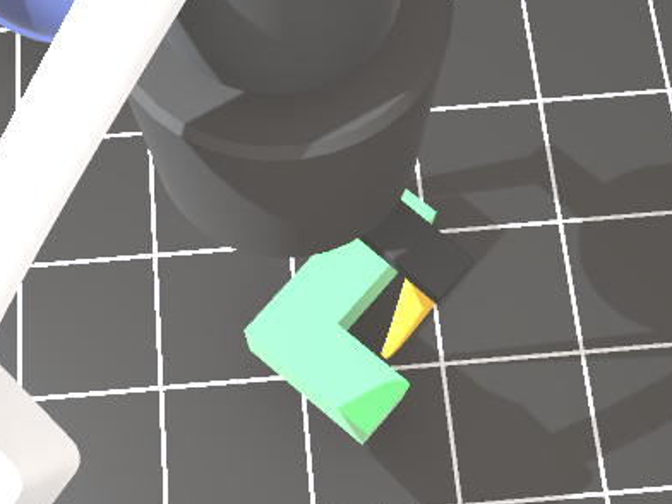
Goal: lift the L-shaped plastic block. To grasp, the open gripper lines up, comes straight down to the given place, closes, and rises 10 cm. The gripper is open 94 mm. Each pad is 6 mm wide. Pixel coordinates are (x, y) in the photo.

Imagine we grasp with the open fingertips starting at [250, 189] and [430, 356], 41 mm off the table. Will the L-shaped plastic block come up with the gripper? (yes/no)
no
